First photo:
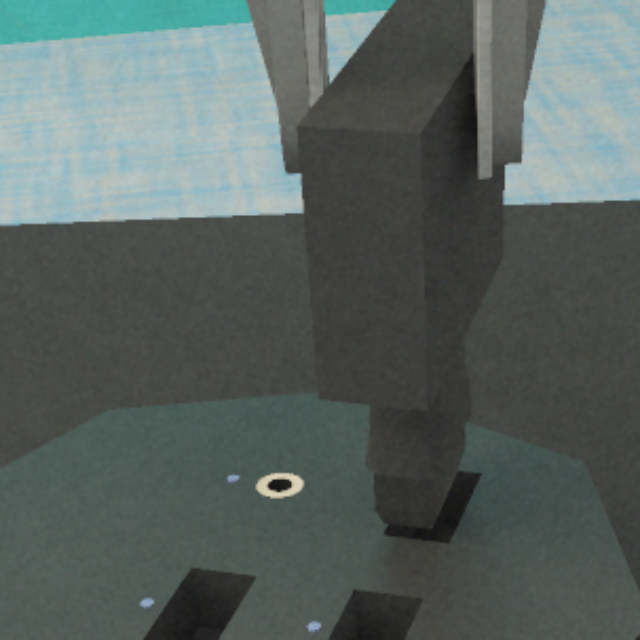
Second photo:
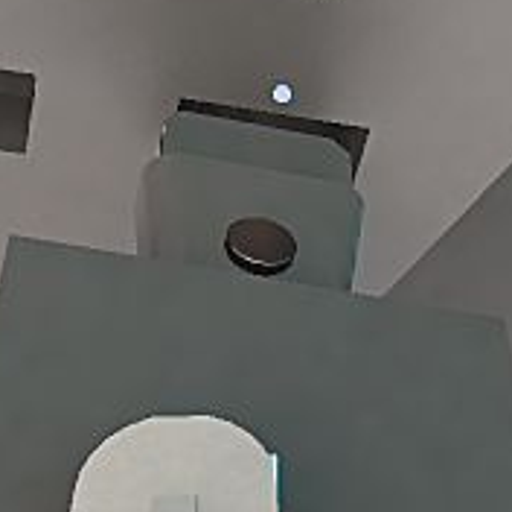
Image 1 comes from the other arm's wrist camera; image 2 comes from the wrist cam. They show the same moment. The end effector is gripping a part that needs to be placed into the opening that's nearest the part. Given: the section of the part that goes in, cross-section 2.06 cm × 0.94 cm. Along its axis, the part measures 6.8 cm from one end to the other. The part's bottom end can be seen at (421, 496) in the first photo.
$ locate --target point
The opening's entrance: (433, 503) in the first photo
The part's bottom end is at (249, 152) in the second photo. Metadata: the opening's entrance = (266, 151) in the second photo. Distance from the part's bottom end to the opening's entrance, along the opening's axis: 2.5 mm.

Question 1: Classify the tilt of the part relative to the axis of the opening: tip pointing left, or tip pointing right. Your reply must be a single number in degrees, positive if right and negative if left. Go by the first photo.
1
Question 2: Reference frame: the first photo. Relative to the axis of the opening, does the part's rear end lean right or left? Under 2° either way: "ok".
ok
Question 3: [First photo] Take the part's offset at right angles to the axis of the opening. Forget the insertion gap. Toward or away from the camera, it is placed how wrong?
Too much toward the camera
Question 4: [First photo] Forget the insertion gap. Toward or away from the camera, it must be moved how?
Away from the camera
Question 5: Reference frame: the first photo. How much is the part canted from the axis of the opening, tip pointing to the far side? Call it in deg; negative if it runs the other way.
3
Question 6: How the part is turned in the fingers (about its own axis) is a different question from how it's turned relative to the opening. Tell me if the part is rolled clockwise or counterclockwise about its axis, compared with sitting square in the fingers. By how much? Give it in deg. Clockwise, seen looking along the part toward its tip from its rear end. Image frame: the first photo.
15° clockwise
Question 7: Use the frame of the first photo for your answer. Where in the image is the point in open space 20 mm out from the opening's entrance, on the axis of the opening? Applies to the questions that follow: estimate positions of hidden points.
(432, 391)
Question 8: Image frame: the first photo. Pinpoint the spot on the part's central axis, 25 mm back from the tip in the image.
(417, 356)
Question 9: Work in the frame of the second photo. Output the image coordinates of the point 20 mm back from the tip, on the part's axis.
(247, 268)
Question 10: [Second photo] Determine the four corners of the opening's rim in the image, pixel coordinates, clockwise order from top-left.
(179, 97), (370, 128), (346, 202), (162, 174)
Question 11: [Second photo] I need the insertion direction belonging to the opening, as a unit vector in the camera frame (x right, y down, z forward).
[-0.08, -0.61, 0.79]
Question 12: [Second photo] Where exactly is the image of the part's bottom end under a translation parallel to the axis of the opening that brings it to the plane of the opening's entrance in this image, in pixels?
(248, 139)
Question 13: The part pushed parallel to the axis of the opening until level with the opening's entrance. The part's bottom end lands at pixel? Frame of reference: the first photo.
(422, 509)
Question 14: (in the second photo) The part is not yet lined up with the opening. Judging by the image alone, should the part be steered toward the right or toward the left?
Toward the right
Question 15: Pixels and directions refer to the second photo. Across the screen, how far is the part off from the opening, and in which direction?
1.8 mm to the left
